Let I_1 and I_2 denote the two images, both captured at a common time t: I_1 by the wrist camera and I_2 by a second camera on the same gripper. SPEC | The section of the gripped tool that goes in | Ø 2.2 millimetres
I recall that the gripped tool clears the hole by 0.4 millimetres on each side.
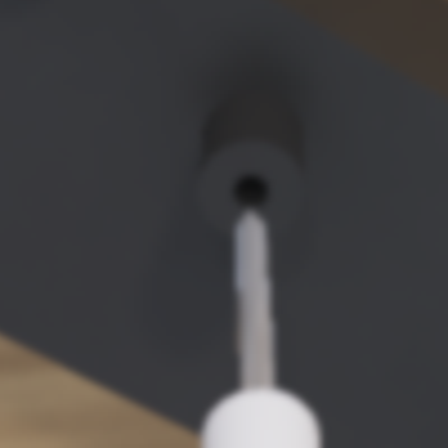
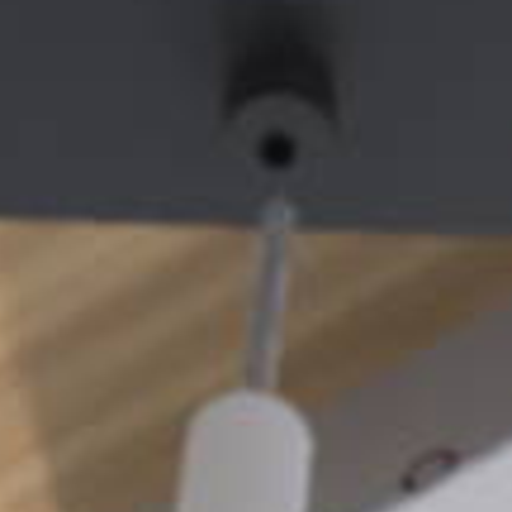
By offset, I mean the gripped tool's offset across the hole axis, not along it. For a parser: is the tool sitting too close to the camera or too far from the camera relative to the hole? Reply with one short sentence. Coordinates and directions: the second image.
It is too far from the camera.
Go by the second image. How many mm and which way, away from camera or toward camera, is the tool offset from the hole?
0.7 mm away from the camera.
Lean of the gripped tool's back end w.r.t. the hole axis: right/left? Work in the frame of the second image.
left
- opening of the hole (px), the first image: (251, 191)
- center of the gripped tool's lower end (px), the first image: (249, 212)
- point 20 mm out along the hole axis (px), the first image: (245, 315)
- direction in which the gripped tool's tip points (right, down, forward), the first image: [0.02, -0.65, 0.76]
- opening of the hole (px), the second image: (277, 150)
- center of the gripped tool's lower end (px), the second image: (280, 193)
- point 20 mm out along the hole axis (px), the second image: (270, 283)
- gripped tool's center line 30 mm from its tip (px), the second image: (251, 420)
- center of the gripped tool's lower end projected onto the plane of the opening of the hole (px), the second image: (282, 160)
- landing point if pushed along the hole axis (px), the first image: (251, 181)
